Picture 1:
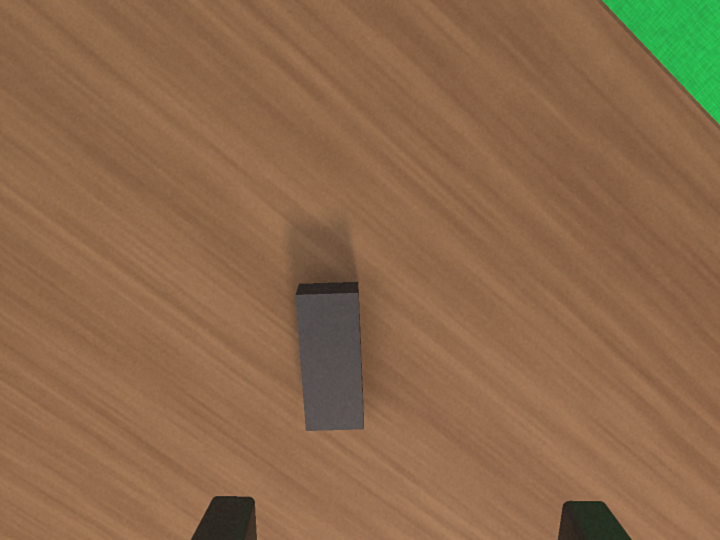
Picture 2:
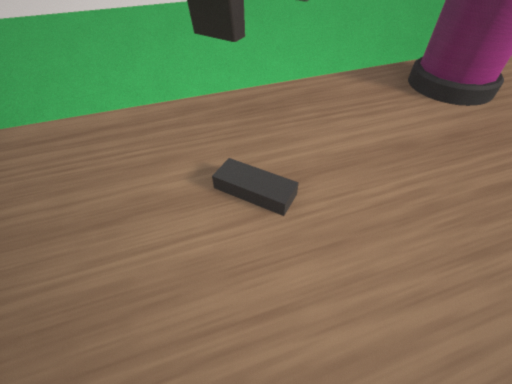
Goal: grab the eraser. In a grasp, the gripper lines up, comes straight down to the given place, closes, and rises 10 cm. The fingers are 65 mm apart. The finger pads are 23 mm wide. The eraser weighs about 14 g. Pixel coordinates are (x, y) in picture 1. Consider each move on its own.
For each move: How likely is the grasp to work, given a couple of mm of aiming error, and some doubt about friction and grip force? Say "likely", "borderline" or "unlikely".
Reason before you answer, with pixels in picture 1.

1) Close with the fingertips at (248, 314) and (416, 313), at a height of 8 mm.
Way in: clear.
The fingers overlap it by 5 mm from their tips.
Width at the pads: 23 mm
Once gripped, the pads press on it head-on.
Weight: about 14 g
Center of mass: (331, 357), 20 mm horizontally from the middle of where it's gripped
The pads can hold that.
Answer: likely

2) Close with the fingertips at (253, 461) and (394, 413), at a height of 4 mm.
Way in: clear.
The fingers overlap it by 9 mm from their tips.
They meet a corner or a slope.
That's too steep for friction to hold.
Answer: unlikely
